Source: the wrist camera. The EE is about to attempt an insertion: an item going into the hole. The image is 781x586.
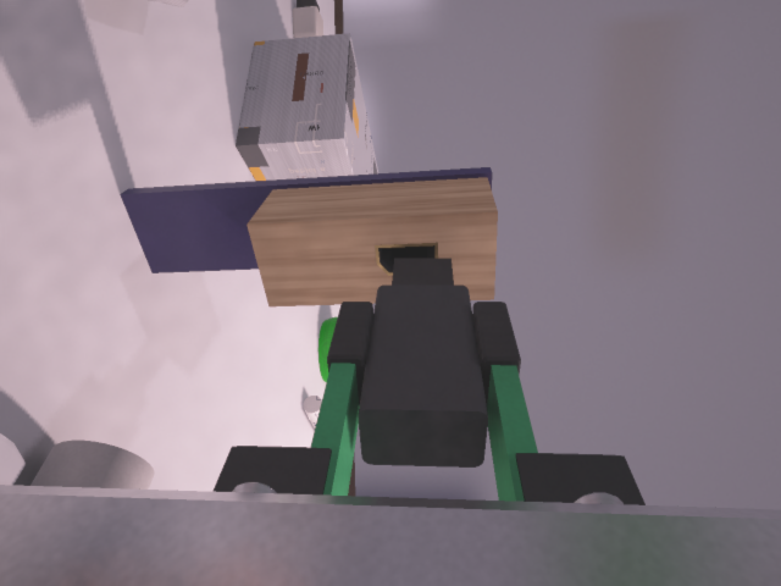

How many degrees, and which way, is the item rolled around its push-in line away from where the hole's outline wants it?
2.7° clockwise.

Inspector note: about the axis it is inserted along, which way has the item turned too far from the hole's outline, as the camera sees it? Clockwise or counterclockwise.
clockwise

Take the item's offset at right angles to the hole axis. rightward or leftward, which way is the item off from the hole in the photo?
rightward

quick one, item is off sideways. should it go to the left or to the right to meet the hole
to the left
